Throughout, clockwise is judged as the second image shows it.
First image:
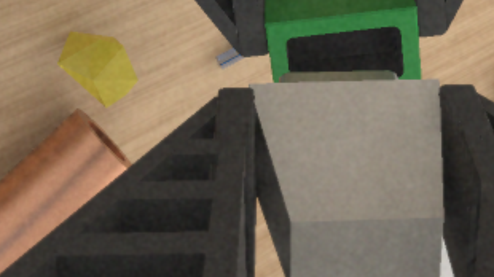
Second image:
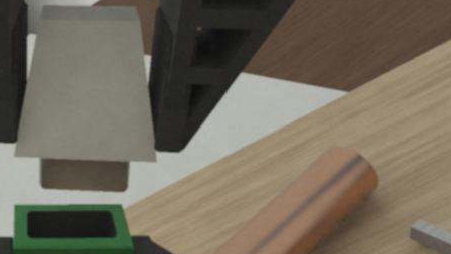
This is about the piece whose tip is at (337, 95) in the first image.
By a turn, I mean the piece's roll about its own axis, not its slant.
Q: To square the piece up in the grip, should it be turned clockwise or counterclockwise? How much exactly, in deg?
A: 0°
